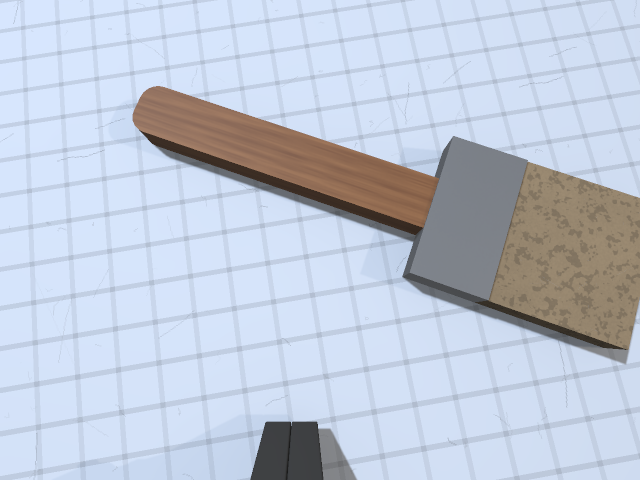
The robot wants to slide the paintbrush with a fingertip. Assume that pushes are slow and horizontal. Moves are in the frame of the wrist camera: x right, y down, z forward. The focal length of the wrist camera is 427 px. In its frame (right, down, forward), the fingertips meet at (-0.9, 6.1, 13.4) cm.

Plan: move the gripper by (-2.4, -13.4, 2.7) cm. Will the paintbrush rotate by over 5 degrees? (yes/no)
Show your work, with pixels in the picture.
The push goes from (291, 433) to (232, 45).
In the picture, it goes mostly up.
The center of mass is at (430, 208).
The push's line passes left of the center of mass.
Pushing up, left of the center of mass, turns it clockwise.
Answer: yes
